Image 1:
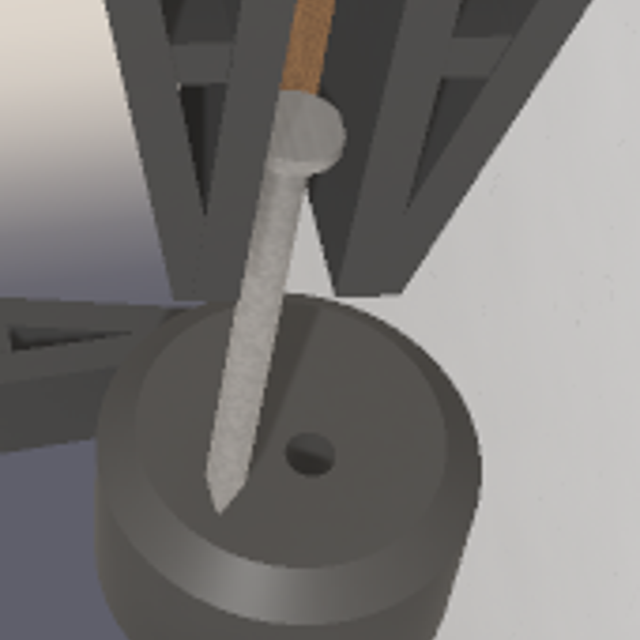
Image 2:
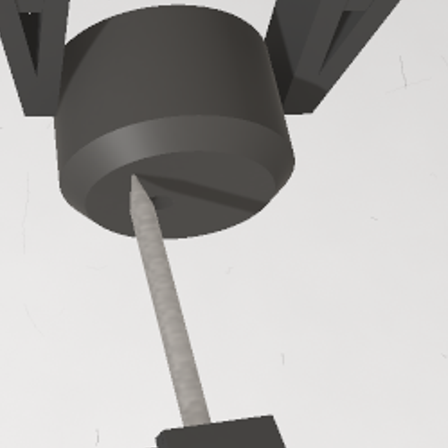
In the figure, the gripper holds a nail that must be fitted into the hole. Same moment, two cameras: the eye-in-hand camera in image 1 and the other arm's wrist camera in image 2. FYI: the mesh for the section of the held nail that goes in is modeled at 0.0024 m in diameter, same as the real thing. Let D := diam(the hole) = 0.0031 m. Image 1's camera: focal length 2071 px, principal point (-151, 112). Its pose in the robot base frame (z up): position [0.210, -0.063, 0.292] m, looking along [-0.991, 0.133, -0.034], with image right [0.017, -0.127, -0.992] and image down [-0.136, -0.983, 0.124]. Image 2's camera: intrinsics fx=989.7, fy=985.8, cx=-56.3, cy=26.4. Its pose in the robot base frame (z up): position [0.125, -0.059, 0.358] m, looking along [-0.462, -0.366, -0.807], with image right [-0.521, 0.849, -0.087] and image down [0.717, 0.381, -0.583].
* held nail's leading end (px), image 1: (219, 511)
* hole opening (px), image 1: (310, 454)
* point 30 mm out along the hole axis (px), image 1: (360, 157)
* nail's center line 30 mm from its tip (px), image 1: (286, 163)
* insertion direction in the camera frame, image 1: [0.09, 0.63, 0.77]
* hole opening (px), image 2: (158, 203)
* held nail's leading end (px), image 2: (133, 175)
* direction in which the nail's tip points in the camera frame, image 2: [-0.13, -0.83, 0.54]
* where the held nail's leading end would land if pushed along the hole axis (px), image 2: (133, 173)
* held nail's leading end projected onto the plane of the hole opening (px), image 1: (218, 512)

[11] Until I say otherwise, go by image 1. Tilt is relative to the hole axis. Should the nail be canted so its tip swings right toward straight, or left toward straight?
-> Right

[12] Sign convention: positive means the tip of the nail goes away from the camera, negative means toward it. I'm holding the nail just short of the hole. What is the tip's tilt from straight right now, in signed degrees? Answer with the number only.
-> -8

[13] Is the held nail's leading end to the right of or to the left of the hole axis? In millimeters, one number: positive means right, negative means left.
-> -5.0

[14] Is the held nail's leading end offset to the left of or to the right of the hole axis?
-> left

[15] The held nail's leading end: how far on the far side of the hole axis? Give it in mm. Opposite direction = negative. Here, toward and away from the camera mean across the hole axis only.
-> -5.1
